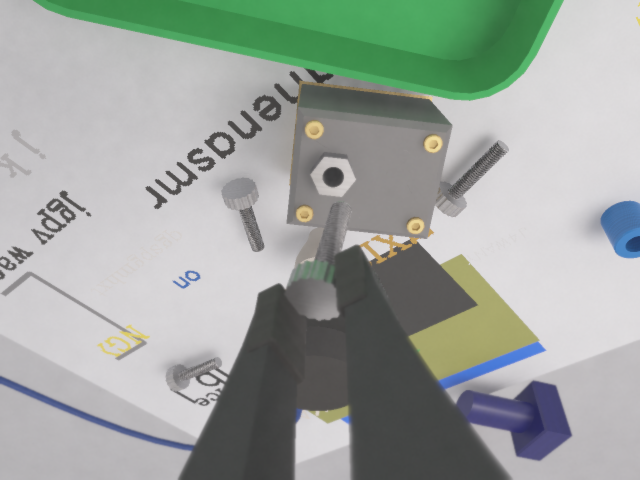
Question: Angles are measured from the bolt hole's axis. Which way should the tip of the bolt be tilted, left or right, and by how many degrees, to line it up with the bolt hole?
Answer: Left, 13 degrees
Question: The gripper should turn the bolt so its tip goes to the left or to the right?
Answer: So the tip goes to the left.
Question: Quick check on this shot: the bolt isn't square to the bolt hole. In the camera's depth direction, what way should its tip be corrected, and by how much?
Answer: Away from the camera, 16°
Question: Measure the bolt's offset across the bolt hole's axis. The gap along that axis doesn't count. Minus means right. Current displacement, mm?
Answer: -1.6 mm
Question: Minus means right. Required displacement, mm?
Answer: 1.6 mm
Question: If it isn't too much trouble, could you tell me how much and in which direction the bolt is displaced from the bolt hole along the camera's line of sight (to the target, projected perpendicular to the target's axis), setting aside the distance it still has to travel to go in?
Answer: 2.9 mm away from the camera
